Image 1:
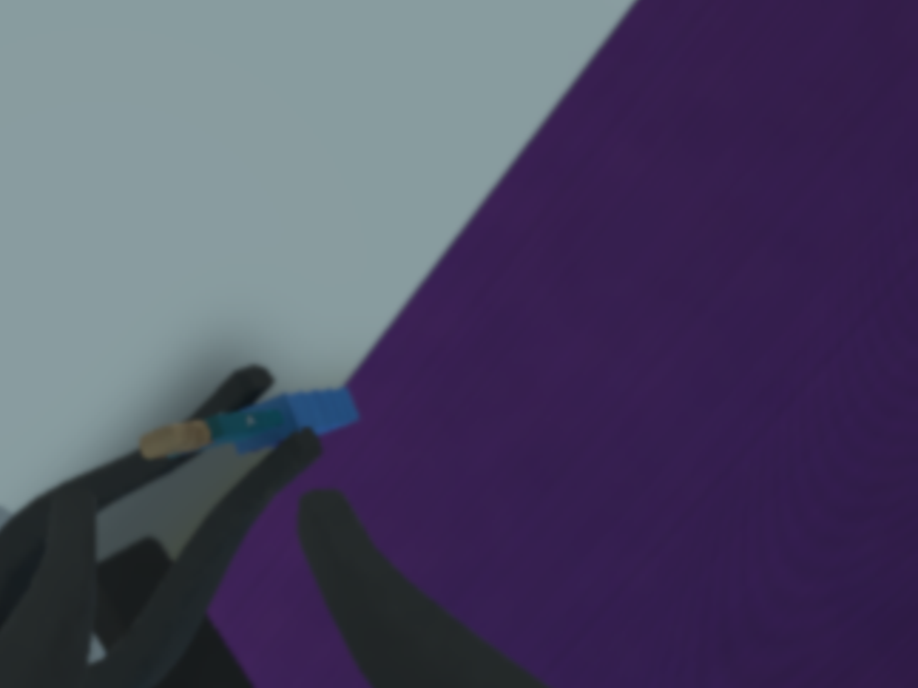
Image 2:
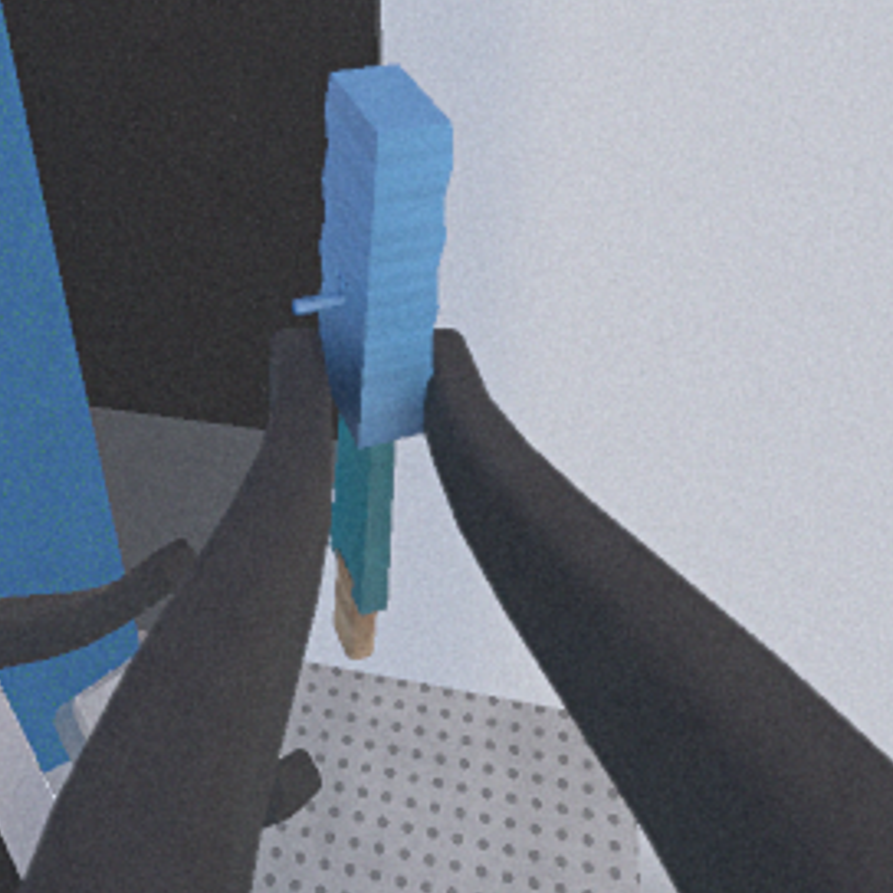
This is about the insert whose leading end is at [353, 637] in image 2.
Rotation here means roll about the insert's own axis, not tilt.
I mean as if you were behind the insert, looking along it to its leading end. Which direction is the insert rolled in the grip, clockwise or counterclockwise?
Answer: counterclockwise
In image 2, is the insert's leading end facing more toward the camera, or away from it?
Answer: away
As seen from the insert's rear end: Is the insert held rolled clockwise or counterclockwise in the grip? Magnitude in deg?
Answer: 16 deg counterclockwise
